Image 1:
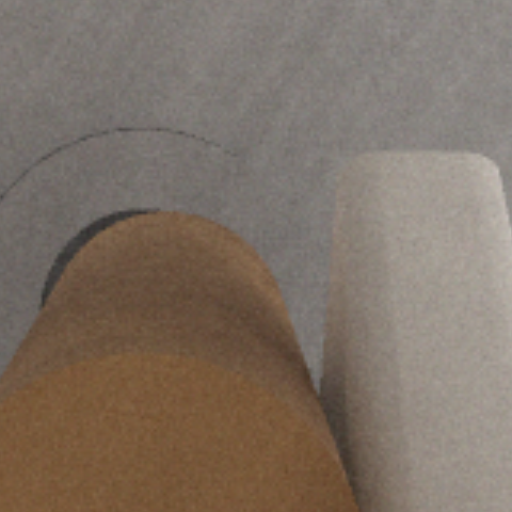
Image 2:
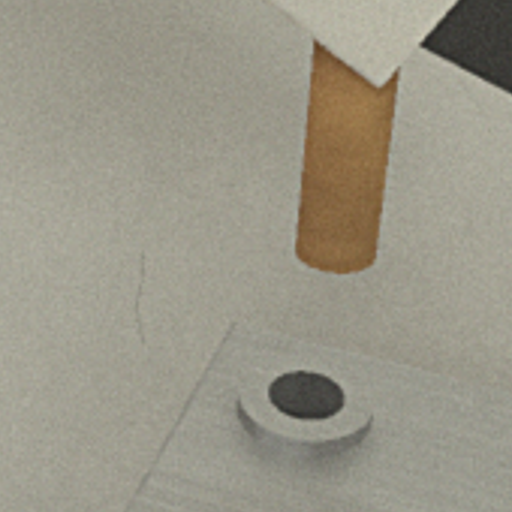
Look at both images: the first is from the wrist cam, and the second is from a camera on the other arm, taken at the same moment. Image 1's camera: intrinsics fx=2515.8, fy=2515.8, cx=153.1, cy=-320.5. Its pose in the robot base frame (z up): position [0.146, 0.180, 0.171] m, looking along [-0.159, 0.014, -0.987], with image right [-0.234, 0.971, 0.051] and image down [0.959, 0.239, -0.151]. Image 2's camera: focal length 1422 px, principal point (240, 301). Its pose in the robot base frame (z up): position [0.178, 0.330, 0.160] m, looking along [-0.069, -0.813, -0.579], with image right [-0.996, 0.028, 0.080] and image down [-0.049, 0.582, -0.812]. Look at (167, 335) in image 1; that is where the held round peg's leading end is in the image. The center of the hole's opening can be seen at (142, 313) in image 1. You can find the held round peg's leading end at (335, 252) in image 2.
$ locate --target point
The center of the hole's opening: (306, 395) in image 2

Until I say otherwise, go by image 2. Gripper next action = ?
Swing the held round peg's tail end 3° to the near side, pivoting on its leading end. Move the held round peg 1.1 mm left. Then push it straight in.
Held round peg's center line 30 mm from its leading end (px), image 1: (156, 451)
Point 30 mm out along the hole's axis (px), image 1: (180, 392)
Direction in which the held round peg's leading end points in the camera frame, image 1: [0.02, 0.15, 0.99]
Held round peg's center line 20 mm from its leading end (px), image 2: (352, 99)
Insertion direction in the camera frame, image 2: [-0.08, 0.81, 0.58]
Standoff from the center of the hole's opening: 21.9 mm
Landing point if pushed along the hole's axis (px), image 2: (315, 394)
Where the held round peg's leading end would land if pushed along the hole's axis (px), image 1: (142, 287)
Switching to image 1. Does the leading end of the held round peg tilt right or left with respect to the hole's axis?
Right
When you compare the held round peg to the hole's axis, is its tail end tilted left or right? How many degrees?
Left, 4°
